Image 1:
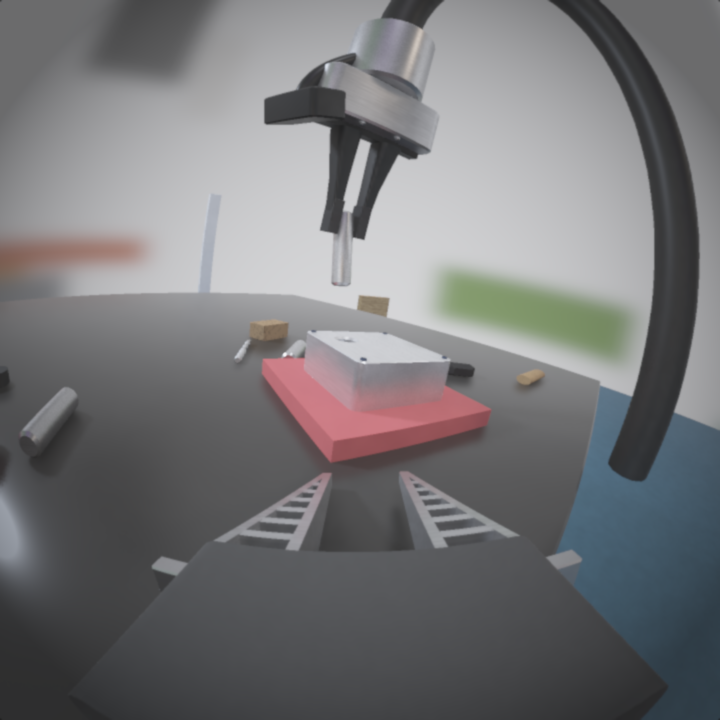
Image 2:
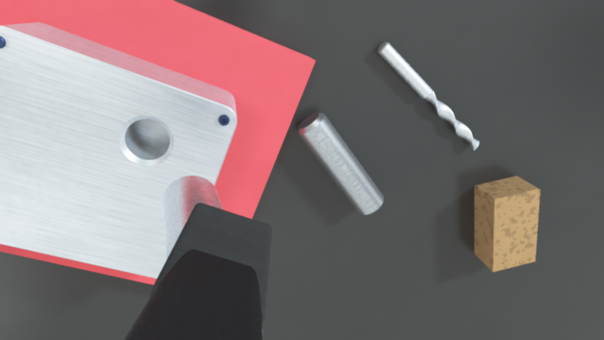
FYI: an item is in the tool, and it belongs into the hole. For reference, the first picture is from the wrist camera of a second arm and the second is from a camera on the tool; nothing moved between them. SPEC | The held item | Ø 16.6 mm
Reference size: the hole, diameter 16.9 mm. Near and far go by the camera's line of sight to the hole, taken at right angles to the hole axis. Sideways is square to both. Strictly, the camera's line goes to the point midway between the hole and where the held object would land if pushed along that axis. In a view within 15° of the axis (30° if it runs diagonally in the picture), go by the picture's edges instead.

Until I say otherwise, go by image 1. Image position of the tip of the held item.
(340,285)
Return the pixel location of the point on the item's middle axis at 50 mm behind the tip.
(343,227)
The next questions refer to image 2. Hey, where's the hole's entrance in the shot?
(146,141)
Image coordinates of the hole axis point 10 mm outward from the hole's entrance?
(142,149)
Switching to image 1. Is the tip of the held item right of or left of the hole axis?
Left
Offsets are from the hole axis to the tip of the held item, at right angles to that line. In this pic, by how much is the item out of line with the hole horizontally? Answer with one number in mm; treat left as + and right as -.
+10.7 mm
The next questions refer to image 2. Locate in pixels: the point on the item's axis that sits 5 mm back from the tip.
(191,204)
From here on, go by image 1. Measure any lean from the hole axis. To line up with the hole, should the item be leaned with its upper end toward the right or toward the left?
Its upper end should be leaned toward the right.
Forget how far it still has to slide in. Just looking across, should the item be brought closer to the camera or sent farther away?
closer
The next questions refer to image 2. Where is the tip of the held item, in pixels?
(190,197)
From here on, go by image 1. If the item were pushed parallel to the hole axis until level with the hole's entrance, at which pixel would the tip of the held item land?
(334,333)
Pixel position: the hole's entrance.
(347,339)
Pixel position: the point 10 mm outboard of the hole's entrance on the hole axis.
(348,327)
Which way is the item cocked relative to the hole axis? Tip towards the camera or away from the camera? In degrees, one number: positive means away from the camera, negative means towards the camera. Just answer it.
-7
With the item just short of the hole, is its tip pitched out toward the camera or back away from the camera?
Out toward the camera
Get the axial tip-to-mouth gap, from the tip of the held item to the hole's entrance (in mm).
40.7 mm
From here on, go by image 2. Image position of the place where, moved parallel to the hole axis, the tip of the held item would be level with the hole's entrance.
(198,154)
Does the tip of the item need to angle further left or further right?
Further right
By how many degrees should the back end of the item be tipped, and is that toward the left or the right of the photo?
9°, toward the left.
